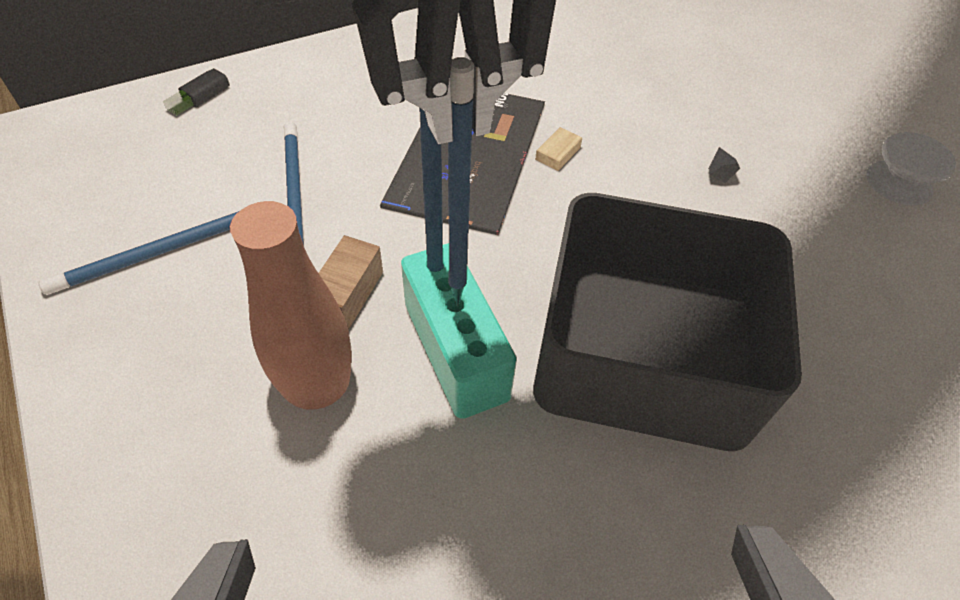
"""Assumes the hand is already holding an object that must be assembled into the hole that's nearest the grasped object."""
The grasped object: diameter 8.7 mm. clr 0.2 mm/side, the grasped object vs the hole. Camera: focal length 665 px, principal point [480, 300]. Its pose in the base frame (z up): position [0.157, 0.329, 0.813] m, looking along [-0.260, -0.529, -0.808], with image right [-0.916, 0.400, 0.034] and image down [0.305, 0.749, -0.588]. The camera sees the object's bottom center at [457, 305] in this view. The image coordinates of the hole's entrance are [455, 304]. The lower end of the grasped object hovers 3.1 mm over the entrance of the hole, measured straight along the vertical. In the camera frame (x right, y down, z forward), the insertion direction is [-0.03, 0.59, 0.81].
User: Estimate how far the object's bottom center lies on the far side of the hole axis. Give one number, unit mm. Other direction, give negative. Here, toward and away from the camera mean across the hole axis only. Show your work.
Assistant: Bottom at [457, 305], hole at [455, 304]
Gap along the axis ≈ 3.1 mm
Pushed straight in, it lands at [457, 309]
Its miss has a component of 5.3 px to the near side
Scale that way ≈ 1.65 px/mm
Offset = 5.3 / 1.65 = 3.2 mm
=> -3.2

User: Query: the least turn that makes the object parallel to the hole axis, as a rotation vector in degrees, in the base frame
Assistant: [0, 0, 0]

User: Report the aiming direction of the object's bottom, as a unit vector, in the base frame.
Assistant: [0.00, 0.00, -1.00]

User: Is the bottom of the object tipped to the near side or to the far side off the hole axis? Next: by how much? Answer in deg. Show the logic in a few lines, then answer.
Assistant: If it were straight, the object would be seen about 36° from end-on
It's seen about 36° from end-on
Its rear end leans 36 - 36 = 0°
=> 0°

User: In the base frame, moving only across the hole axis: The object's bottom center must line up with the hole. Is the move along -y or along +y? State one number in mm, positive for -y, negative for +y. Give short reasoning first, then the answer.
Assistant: Move right ≈ -1.1 mm, along [-0.92, 0.39, 0.00]
Move to the far side ≈ 3.2 mm, along [-0.39, -0.92, 0.00]
y: -1.1 × 0.39 + 3.2 × -0.92 = -3.4 mm
=> 3.4

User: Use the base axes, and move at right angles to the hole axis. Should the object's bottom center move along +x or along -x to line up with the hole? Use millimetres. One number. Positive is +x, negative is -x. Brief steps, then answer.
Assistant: Move right ≈ -1.1 mm, along [-0.92, 0.39, 0.00]
Move to the far side ≈ 3.2 mm, along [-0.39, -0.92, 0.00]
x: -1.1 × -0.92 + 3.2 × -0.39 = -0.2 mm
=> -0.2

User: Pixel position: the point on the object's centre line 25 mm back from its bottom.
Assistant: [458, 274]

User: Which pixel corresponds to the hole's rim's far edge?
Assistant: [455, 296]

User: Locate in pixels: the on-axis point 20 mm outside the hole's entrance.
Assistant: [455, 279]

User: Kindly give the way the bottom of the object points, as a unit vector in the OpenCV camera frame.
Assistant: [-0.04, 0.59, 0.81]

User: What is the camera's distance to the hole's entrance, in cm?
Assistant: 33.0 cm
